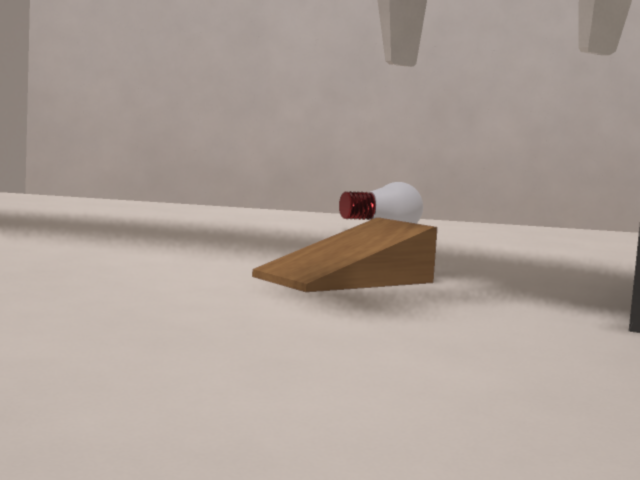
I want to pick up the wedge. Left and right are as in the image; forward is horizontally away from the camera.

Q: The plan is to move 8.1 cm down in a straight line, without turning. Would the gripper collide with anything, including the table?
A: Yes.
